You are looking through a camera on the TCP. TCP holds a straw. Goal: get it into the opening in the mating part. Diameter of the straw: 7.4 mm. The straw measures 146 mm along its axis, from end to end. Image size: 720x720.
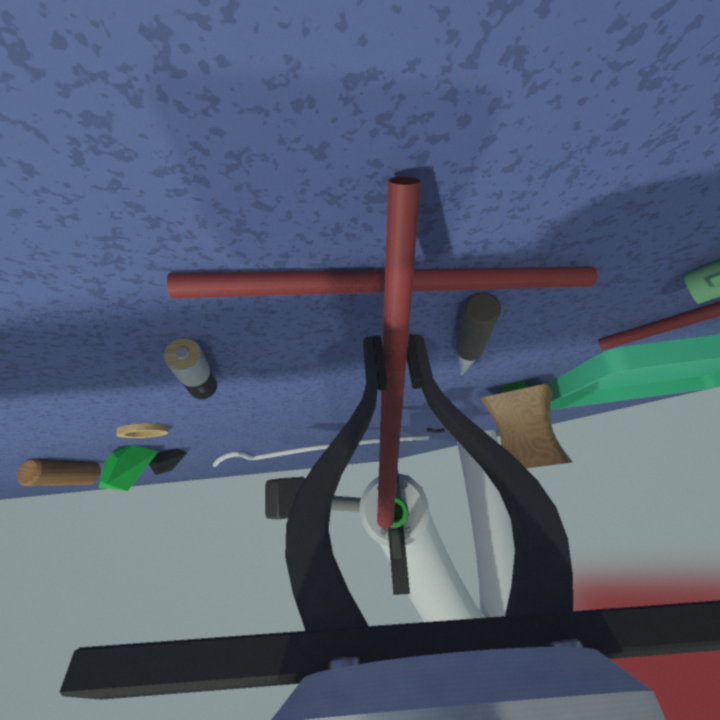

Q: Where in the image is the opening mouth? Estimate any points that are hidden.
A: [393, 512]
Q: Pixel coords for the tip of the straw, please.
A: [385, 520]
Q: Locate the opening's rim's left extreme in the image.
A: [383, 512]
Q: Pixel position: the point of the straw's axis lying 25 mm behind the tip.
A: [387, 489]
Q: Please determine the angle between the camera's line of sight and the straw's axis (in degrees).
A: 28.8 degrees
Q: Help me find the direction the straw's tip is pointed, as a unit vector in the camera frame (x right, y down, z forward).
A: [0.01, 0.79, 0.61]
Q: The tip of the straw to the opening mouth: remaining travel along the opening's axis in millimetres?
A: Can't tell exactly when looking along the axis: roughly 56 to 83 mm. A side view would help.
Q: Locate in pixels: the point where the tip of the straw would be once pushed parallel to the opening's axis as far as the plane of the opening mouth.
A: [388, 515]
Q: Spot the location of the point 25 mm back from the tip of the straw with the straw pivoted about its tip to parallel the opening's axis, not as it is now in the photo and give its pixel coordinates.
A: [383, 524]
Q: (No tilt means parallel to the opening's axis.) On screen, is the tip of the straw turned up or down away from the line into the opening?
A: down
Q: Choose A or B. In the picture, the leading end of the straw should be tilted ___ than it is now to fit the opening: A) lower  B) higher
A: B
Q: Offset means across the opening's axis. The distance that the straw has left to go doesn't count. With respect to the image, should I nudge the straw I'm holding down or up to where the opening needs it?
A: up
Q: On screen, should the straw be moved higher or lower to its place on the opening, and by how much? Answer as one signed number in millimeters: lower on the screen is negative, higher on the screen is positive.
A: +2 mm
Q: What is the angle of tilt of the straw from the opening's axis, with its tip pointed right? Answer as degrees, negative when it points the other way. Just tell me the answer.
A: -3.8
